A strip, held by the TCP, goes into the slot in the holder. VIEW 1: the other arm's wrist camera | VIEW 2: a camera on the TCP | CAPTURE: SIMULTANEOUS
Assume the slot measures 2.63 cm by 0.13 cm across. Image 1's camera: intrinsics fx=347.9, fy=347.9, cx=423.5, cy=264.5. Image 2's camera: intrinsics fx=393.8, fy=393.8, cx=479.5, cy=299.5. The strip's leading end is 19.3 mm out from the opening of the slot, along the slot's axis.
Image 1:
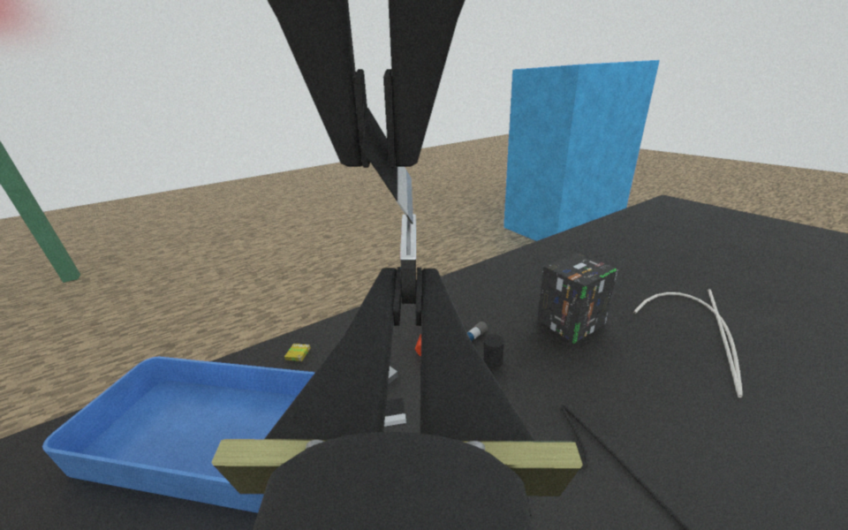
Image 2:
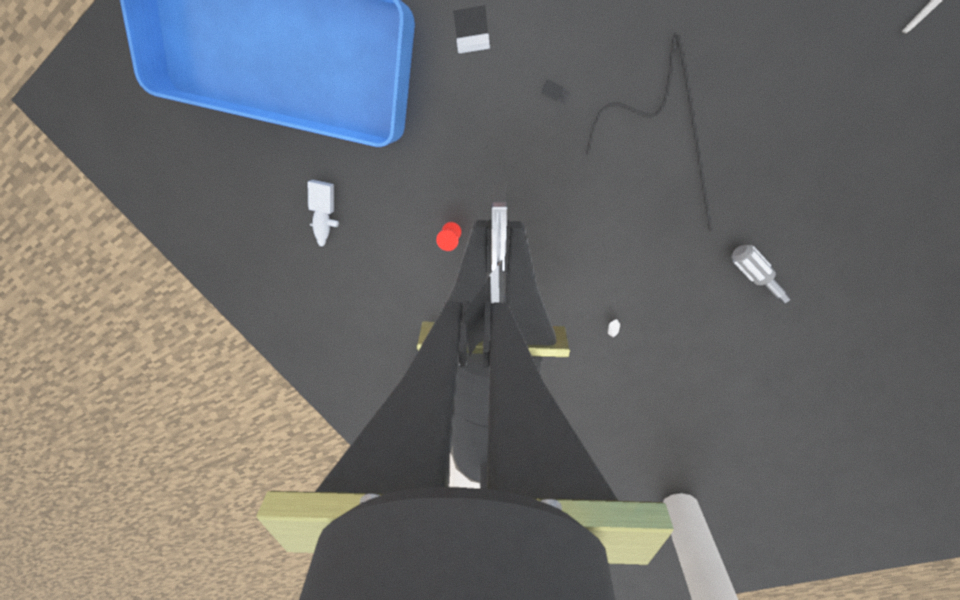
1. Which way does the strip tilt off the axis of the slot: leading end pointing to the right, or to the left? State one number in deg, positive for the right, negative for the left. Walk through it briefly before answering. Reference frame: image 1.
Leading end at (411, 199)
20 mm back along its center line: (381, 151)
If it were straight, that would be at (410, 140)
The difference has a component of 29.6 px to the left
At about 3.31 px/mm, that's 29.6 / 3.31 = 8.9 mm
Its rear end leans asin(8.9 / 20) = 26° that way, so its leading end points to the right
So: 26
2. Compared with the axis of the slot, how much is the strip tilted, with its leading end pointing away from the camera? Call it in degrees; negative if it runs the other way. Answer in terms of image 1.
8
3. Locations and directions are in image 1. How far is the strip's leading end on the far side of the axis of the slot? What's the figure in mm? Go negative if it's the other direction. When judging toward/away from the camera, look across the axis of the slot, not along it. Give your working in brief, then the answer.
Image 1: leading end at (411, 199), slot at (408, 234)
Image 2: leading end at (502, 283), slot at (498, 241)
Let g be the gap along the axis, d the offset away from image 1's camera, and s the offset to the right in image 1
s ≈ 1.4 mm
In image 1 it looks 11.7 mm out along the axis: 0.83 g + 0.56 d = 11.7
In image 2 it looks 16.6 mm out along the axis: 0.52 g - 0.86 d = 16.6
Solving: g = 19.3 mm, d = -7.7 mm
So: -7.7
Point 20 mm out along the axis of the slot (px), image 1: (407, 187)
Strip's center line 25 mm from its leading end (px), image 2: (472, 328)
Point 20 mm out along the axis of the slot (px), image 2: (499, 268)
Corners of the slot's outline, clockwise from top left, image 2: (497, 213), (501, 213), (499, 267), (496, 267)
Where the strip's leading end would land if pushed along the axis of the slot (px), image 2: (502, 256)
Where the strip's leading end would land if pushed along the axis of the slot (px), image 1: (412, 245)
